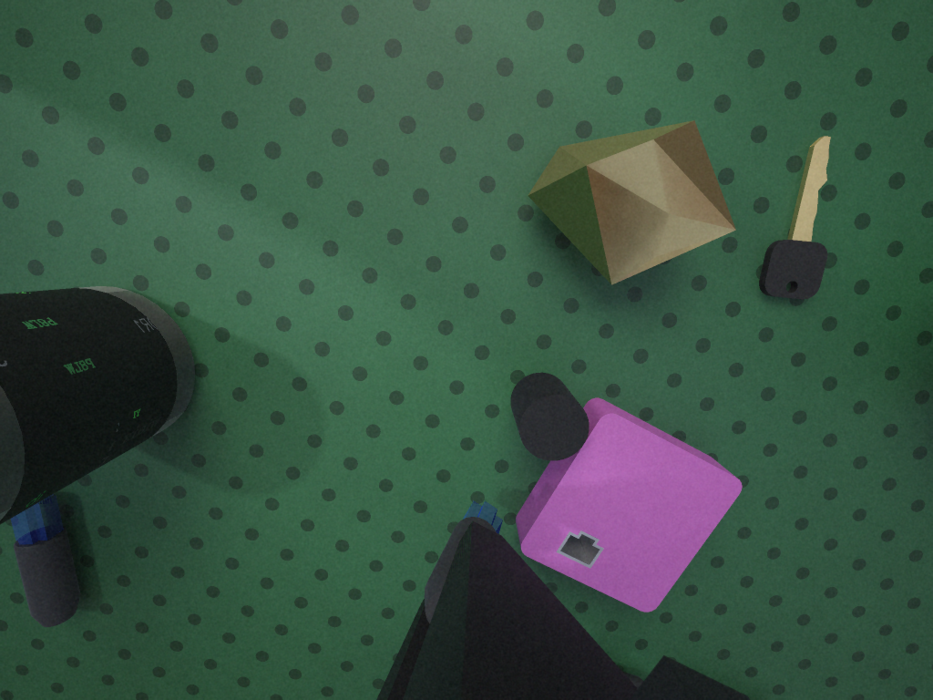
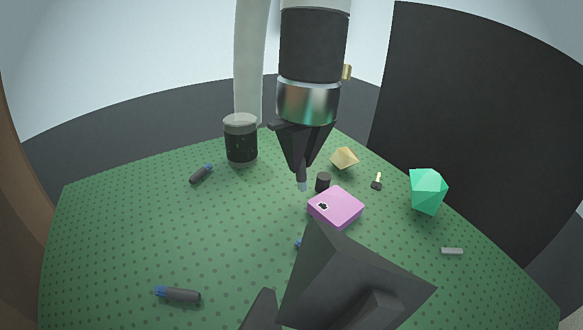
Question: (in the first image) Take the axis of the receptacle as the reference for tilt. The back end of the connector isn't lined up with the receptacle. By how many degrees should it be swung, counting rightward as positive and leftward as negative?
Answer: +10°
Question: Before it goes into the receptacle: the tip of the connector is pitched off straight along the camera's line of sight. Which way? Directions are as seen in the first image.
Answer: Away from the lens
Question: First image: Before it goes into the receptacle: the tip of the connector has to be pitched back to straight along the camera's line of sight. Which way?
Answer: Toward the lens
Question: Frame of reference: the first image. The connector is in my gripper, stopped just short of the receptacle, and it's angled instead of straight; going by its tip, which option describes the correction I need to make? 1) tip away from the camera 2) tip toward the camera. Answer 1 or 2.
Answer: 2
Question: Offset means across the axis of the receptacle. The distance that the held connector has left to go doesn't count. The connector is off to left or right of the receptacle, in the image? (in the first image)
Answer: Left
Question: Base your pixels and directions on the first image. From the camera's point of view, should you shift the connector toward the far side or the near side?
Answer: The far side
